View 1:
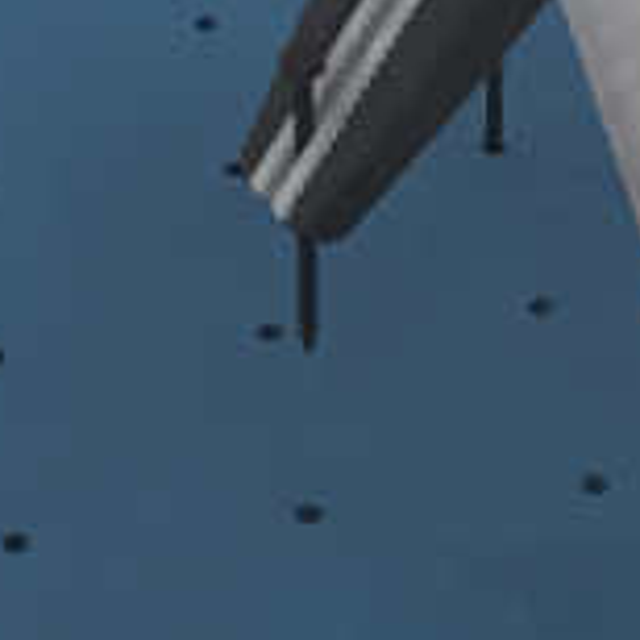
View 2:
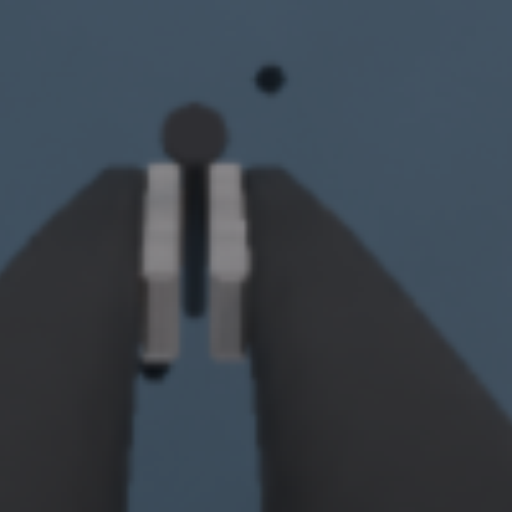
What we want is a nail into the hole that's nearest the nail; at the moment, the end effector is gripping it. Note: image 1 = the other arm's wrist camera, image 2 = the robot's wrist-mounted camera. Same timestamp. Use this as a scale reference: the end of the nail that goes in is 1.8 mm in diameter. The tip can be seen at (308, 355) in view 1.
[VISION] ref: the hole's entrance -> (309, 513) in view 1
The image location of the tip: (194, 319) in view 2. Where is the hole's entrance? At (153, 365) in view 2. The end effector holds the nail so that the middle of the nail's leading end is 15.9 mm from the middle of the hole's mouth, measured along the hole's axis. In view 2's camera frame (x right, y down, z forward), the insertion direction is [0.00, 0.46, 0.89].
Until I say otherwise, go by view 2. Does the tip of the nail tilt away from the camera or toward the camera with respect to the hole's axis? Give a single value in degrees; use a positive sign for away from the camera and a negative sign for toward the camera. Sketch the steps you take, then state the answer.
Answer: If it were straight, the nail would be seen about 20° from end-on
It's seen about 21° from end-on
Its top leans 21 - 20 = 1° away from the camera, so its tip points toward the camera
Answer: -1
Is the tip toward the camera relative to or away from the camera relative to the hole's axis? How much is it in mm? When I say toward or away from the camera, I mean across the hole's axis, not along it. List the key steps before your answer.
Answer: View 2: tip at (194, 319), hole at (153, 365)
View 1: tip at (308, 355), hole at (309, 513)
Let g be the gap along the axis, d the offset away from view 2's camera, and s the offset to the right in view 2
s ≈ 3.2 mm
In view 2 it looks 3.2 mm out along the axis: 0.33 g + 0.94 d - 0.03 s = 3.2
In view 1 it looks 14.4 mm out along the axis: 0.75 g - 0.33 d + 0.58 s = 14.4
Solving: g = 15.8 mm, d = -2.0 mm
Answer: 2.0 mm toward
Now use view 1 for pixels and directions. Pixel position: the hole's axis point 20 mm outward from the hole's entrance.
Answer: (305, 346)
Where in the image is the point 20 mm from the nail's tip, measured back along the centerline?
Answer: (305, 174)
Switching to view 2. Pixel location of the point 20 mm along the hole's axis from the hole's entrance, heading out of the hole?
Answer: (149, 273)
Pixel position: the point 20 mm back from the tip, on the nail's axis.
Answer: (194, 211)
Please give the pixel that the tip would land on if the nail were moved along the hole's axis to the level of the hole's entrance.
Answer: (194, 389)
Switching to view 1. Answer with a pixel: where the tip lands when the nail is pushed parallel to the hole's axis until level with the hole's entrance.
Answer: (311, 486)
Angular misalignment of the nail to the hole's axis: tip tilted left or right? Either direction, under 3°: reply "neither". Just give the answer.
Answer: neither
